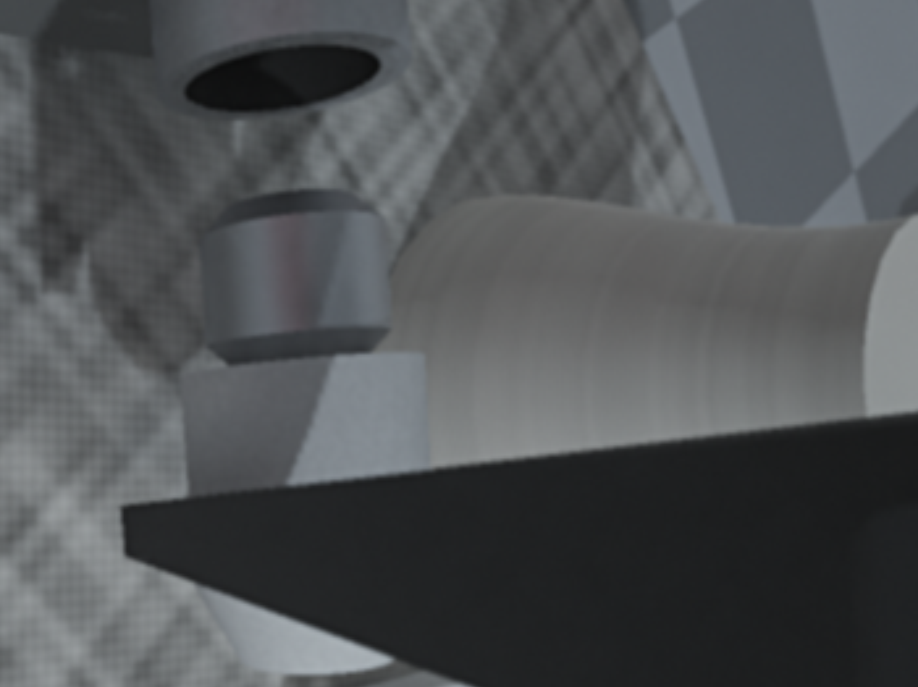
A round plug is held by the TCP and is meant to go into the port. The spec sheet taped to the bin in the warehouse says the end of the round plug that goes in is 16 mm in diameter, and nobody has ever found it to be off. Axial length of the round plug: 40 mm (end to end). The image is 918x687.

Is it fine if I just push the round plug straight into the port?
Yes. It's lined up and straight, so guide it straight in.
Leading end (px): [289, 204]
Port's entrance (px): [281, 80]
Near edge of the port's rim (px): [278, 46]
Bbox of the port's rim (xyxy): [184, 43, 381, 112]
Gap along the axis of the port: 10.5 mm
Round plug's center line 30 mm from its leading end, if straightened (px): [311, 547]
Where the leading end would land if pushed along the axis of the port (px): [281, 81]
